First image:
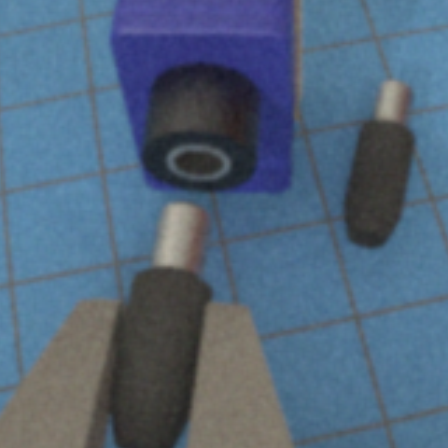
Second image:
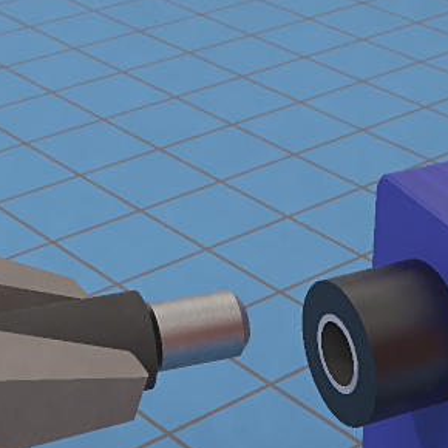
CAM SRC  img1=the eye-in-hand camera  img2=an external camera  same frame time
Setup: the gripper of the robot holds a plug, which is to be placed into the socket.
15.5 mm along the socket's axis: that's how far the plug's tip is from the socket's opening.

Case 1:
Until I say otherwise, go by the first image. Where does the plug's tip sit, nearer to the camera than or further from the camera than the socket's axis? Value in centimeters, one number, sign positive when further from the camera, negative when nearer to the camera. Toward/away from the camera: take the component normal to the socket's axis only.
-1.0
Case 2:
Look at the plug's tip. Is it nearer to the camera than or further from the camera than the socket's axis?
Nearer
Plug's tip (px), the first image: [188, 211]
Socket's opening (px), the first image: [198, 163]
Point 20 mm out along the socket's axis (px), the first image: [189, 261]
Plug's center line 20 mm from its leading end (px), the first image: [166, 320]
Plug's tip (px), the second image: [241, 321]
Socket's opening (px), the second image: [337, 353]
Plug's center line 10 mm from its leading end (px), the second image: [171, 334]
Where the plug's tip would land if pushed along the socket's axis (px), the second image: [341, 296]
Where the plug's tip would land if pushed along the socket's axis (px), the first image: [195, 133]
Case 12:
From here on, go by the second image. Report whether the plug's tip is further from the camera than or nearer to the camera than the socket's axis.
Nearer
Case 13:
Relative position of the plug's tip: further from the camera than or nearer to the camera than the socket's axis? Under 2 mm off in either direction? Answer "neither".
Nearer
